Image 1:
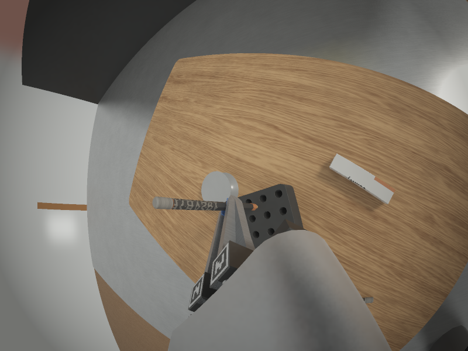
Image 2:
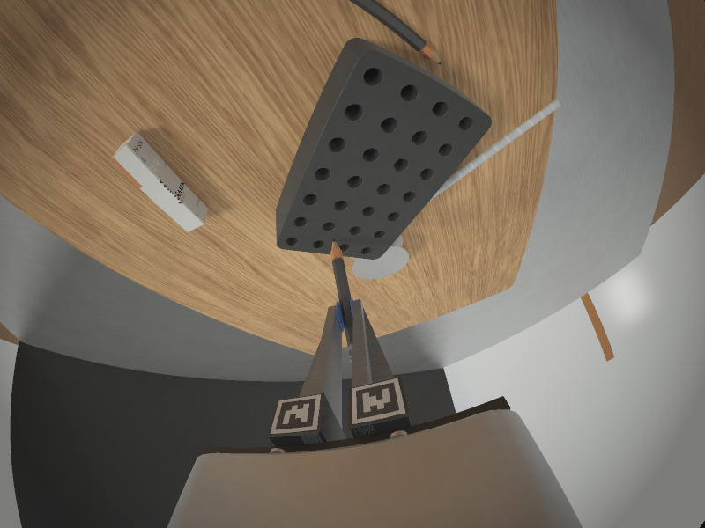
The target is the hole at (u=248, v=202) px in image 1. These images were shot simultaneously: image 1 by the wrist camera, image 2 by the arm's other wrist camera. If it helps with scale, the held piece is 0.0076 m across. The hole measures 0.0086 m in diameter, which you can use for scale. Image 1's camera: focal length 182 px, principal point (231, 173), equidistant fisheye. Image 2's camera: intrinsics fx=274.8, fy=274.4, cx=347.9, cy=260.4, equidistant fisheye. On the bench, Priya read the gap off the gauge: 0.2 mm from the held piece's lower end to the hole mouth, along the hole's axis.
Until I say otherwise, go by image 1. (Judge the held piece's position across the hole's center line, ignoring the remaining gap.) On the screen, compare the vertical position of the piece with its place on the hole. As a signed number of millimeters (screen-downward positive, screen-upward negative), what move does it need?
-6 mm

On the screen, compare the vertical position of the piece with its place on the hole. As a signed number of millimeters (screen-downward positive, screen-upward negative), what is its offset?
+6 mm

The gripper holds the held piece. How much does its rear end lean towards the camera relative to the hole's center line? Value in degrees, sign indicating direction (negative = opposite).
-3.0

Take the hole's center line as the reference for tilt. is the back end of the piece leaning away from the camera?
yes

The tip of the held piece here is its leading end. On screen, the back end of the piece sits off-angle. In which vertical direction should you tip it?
Down

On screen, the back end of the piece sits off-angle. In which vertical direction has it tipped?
Up

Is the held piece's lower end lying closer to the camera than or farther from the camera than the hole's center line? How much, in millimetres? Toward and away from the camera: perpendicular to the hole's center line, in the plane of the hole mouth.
12 mm closer

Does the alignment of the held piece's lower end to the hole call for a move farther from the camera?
yes
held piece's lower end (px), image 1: (258, 206)
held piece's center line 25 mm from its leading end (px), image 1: (246, 206)
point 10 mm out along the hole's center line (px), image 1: (244, 203)
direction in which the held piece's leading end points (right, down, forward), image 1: [0.61, 0.16, 0.78]
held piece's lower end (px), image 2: (333, 239)
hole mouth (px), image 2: (343, 248)
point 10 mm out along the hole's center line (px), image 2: (346, 259)
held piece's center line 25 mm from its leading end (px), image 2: (339, 272)
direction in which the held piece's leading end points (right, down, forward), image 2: [-0.18, -0.87, 0.46]
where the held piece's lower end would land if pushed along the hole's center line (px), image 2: (333, 239)
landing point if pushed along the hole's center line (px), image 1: (258, 206)

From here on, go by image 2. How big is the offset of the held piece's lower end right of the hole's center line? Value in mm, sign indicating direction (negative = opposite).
-6
